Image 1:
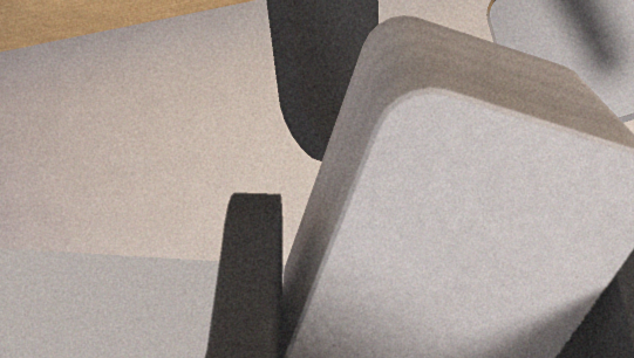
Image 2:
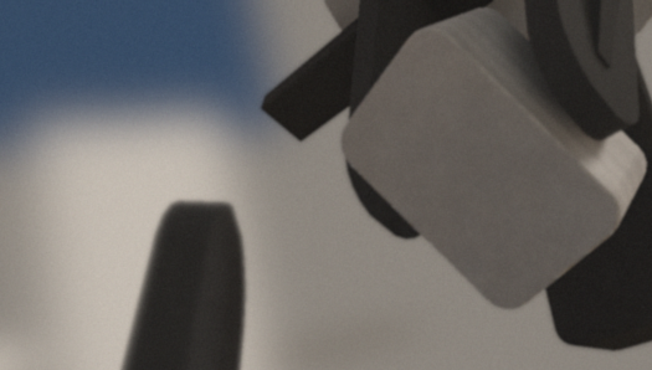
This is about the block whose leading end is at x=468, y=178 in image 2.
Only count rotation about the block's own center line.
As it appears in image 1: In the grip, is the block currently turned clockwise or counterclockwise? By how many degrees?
Clockwise, 16°

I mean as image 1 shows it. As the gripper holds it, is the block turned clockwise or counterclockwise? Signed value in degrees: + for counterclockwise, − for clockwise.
-16
